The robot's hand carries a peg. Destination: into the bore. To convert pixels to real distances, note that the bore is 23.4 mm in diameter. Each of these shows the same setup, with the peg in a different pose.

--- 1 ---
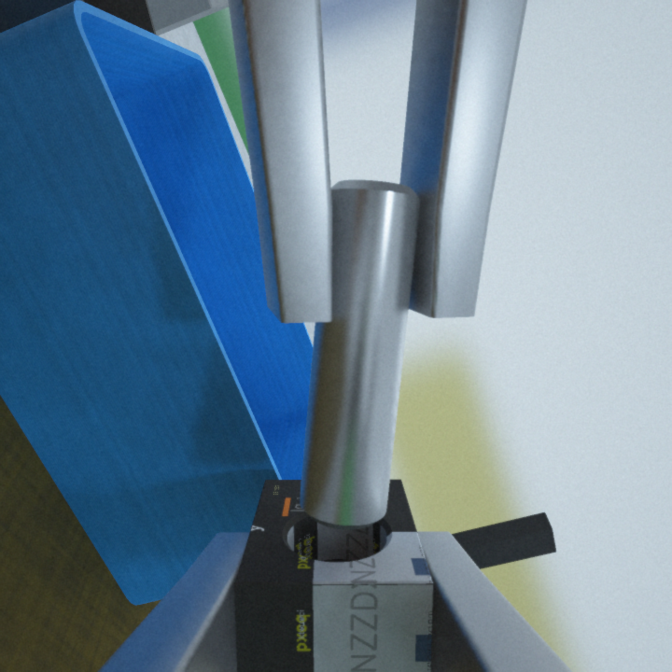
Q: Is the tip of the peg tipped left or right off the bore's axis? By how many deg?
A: 5° left
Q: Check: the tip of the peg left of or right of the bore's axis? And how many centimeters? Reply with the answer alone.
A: 0.11 cm right
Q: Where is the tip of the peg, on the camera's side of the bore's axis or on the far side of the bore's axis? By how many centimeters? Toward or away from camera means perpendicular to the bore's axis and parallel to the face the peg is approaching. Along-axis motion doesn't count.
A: 0.55 cm to the camera's side
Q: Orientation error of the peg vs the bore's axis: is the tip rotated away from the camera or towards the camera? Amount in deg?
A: 1° towards
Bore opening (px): (337, 531)
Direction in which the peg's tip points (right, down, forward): [-0.09, 0.99, 0.13]

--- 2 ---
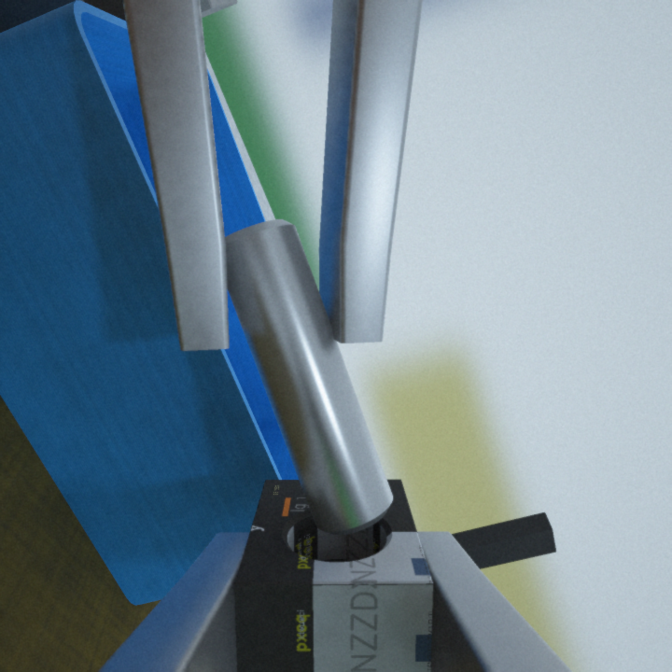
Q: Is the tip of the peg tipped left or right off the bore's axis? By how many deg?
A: 20° right
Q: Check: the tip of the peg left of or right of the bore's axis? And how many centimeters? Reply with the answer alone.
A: 0.47 cm right
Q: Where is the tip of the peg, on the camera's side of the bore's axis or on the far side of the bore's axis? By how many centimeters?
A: 0.15 cm to the far side
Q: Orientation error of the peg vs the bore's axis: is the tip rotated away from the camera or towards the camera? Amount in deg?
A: 4° towards
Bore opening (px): (337, 531)
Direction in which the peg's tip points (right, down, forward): [0.34, 0.94, 0.07]

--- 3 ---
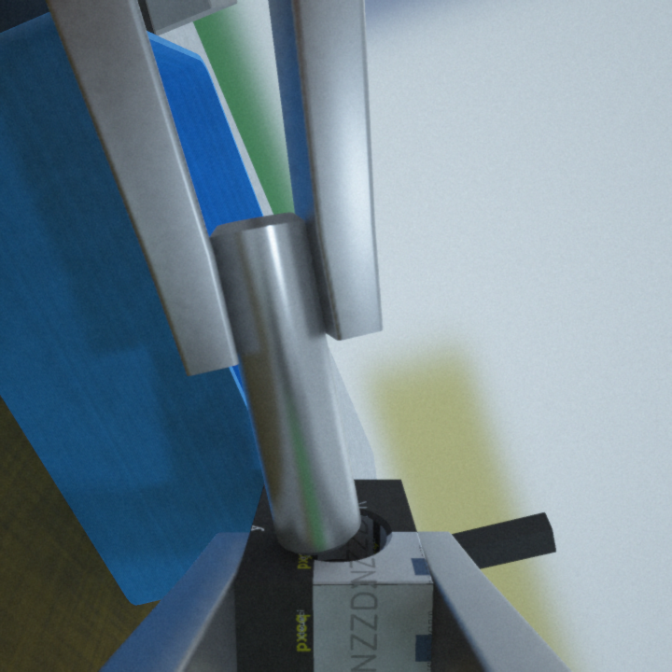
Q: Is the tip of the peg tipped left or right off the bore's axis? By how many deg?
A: 10° right
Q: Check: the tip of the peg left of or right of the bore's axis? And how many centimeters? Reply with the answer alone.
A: 0.38 cm left
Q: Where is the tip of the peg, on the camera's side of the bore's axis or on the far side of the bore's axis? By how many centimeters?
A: 0.42 cm to the camera's side
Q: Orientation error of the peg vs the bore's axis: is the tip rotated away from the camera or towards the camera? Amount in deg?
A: 3° away
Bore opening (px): (337, 531)
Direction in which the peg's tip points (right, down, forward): [0.18, 0.96, 0.20]

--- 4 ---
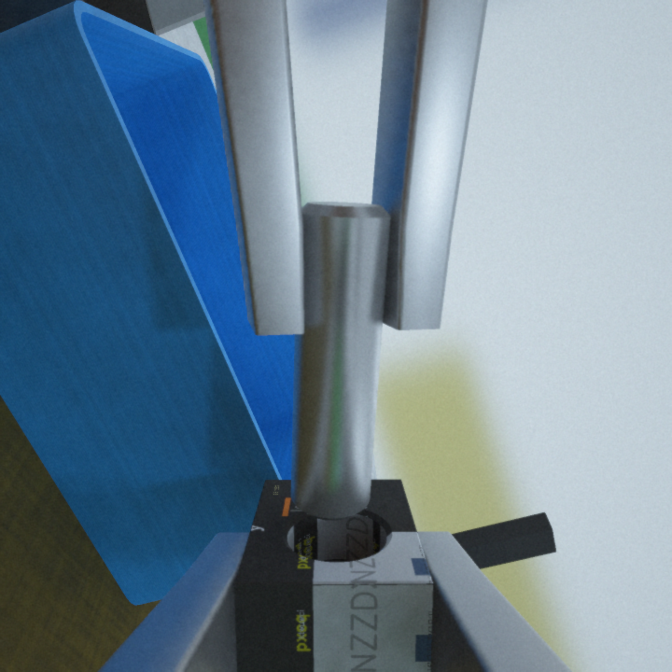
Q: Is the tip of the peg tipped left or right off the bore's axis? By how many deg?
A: 3° left
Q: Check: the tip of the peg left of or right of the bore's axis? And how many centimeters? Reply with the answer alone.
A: 0.17 cm left
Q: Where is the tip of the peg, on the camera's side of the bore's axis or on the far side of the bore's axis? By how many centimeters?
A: 0.63 cm to the far side
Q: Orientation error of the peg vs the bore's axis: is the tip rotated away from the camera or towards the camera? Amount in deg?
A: 8° away
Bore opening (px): (337, 531)
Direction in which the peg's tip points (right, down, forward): [-0.05, 0.96, 0.29]

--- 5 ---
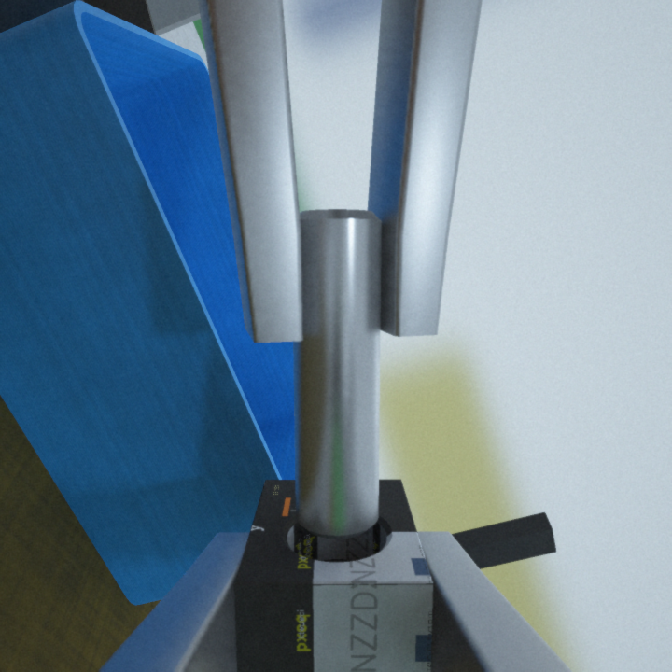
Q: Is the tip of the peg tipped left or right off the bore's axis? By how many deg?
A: 0°
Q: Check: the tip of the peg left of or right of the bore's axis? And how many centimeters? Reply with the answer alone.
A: 0.00 cm
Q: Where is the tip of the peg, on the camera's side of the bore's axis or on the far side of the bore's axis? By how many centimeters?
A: 0.00 cm
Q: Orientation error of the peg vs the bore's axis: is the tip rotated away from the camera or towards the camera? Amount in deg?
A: 0°
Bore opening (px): (337, 531)
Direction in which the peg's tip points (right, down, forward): [0.00, 0.99, 0.15]

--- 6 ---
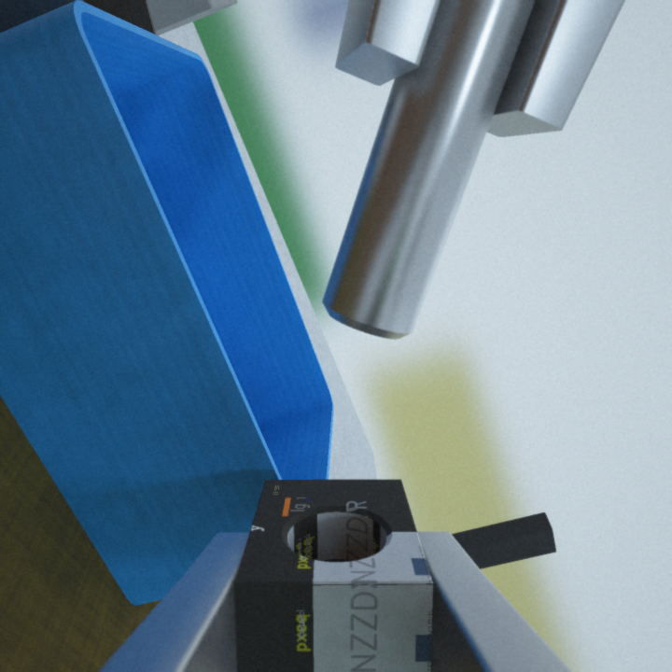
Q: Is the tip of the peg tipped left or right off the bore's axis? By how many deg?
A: 18° left
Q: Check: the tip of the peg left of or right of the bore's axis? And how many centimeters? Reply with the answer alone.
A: 0.59 cm right
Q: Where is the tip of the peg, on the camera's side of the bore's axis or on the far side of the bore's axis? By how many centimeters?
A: 0.95 cm to the camera's side
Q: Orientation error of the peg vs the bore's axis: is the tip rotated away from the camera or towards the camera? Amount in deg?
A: 4° away
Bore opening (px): (337, 531)
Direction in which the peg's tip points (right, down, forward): [-0.31, 0.93, 0.21]

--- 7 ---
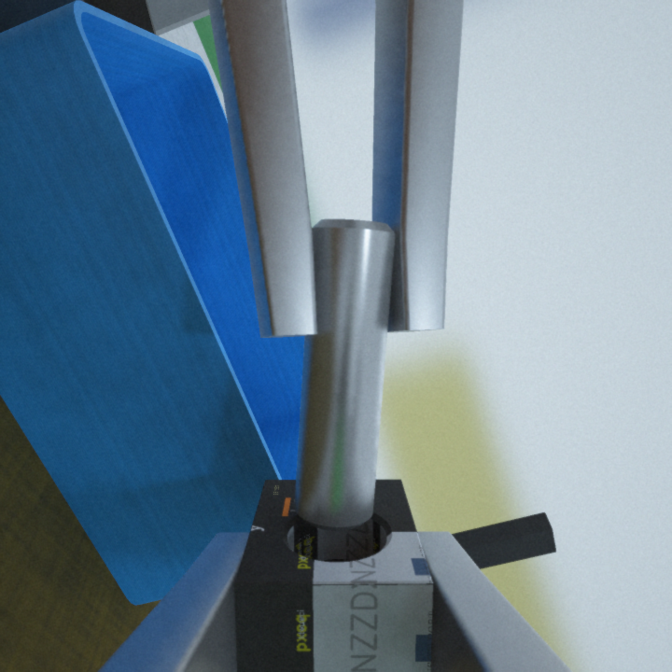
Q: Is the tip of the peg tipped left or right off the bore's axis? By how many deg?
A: 4° left
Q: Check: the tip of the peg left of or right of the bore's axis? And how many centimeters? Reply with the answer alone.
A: 0.10 cm left
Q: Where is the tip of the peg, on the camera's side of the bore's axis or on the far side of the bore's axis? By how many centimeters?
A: 0.61 cm to the far side
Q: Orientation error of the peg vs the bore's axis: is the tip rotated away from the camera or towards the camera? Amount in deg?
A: 1° towards
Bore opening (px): (337, 531)
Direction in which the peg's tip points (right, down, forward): [-0.07, 0.99, 0.13]

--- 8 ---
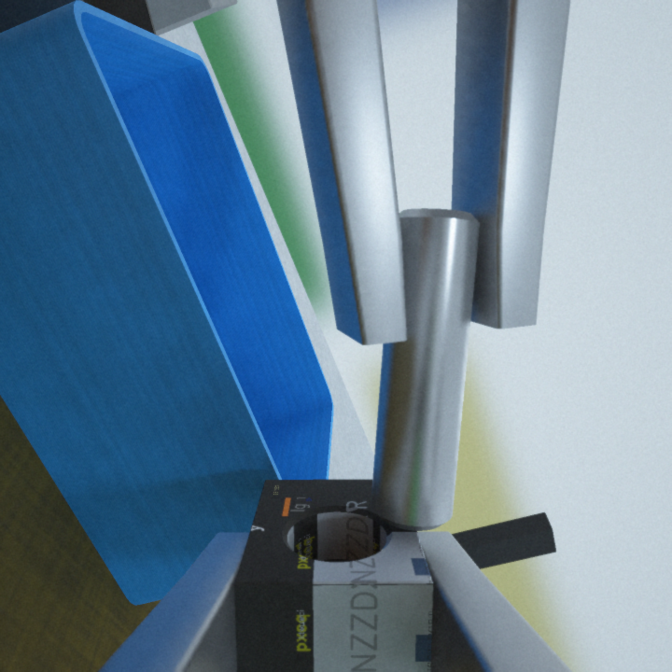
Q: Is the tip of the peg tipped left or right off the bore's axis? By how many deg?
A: 4° left
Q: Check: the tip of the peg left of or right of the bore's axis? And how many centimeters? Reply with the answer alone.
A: 1.73 cm right
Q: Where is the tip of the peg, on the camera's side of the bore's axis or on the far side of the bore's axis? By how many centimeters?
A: 0.38 cm to the far side
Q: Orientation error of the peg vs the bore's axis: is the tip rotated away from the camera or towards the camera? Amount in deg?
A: 2° towards
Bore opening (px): (337, 531)
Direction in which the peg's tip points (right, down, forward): [-0.06, 0.99, 0.12]
